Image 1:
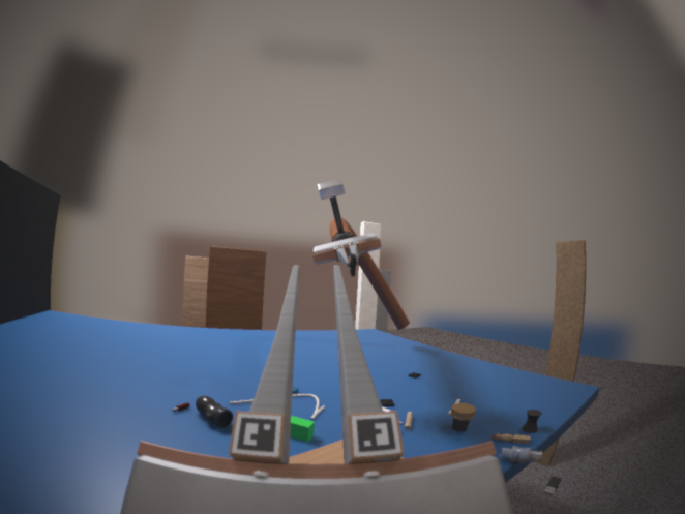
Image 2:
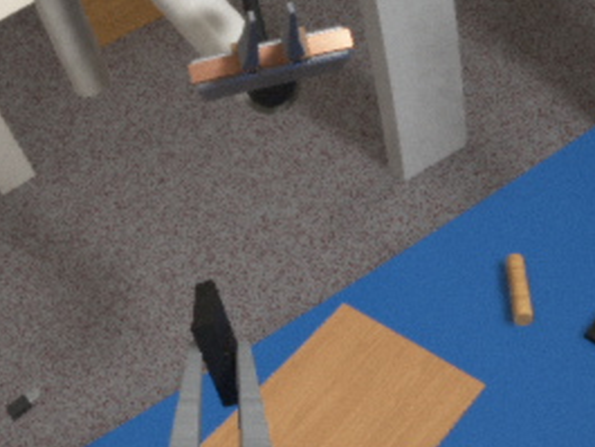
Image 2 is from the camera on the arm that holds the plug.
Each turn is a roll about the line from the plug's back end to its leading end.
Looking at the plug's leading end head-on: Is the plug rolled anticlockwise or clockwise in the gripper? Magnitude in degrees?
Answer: 17.5° clockwise
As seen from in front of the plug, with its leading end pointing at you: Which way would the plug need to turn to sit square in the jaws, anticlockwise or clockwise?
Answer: anticlockwise
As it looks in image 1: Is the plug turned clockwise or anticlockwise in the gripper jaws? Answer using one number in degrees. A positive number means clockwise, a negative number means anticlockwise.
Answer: 17.5
